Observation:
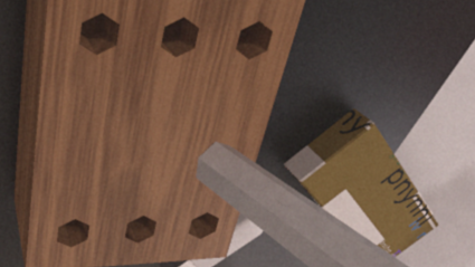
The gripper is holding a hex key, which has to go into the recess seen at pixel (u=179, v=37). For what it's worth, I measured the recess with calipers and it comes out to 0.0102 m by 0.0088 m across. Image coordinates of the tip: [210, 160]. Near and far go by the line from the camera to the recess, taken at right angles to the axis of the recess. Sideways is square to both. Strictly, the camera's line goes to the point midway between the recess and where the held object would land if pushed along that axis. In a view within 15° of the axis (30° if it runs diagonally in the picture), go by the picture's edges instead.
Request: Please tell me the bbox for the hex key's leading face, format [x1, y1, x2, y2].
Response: [196, 143, 225, 176]

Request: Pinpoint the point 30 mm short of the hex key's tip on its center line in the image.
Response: [339, 253]

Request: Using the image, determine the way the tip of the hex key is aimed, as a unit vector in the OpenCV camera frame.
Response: [-0.53, -0.43, 0.73]

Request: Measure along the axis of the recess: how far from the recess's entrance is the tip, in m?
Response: 0.0300 m

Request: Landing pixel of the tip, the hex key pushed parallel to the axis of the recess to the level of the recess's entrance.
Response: [162, 93]

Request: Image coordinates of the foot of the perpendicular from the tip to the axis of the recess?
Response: [236, 93]

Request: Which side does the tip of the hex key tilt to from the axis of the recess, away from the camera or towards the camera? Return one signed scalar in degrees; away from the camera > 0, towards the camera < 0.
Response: -13

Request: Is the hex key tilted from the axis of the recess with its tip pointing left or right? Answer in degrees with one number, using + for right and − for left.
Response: -13

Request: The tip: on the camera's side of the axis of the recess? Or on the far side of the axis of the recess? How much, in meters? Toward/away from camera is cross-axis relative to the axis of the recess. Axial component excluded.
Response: far side, 0.0089 m

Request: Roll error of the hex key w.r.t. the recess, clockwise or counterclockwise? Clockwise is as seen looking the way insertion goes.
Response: counterclockwise
